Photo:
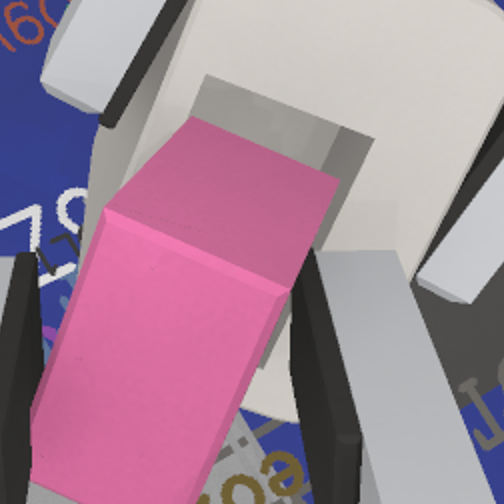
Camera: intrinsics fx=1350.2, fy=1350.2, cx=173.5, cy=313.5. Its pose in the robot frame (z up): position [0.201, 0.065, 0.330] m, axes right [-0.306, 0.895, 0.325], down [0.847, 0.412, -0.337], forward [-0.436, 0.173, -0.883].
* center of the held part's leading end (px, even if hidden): (220, 259)
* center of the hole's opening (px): (236, 229)
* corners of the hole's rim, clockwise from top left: (205, 73), (375, 138), (263, 369), (105, 315)
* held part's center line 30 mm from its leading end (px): (155, 362)
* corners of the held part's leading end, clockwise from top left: (197, 123), (331, 181), (241, 385), (117, 330)
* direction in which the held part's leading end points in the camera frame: [0.24, -0.36, 0.90]
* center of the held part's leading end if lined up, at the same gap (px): (238, 245)
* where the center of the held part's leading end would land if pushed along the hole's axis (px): (218, 243)
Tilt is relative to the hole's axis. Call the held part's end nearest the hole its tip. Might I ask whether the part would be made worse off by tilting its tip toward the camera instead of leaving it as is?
No
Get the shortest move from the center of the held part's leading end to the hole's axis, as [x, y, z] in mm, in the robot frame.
[-1.6, 1.0, 1.9]
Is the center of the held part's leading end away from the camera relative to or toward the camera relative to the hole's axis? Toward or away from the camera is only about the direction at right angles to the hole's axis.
away
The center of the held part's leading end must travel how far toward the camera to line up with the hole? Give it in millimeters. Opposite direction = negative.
1
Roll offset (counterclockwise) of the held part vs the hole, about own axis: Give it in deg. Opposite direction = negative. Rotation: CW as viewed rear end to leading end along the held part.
2
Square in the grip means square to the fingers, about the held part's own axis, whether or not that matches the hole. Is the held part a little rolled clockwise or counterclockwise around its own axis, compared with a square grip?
clockwise
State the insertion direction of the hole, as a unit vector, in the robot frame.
[-0.76, -0.04, -0.64]
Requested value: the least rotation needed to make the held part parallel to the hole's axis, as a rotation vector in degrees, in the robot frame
[-10, -2, 11]
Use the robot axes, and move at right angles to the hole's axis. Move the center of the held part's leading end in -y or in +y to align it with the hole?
+y
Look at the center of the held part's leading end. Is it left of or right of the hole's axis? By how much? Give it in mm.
left, 2 mm
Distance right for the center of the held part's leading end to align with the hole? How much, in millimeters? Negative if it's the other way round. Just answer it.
2
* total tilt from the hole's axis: 15°
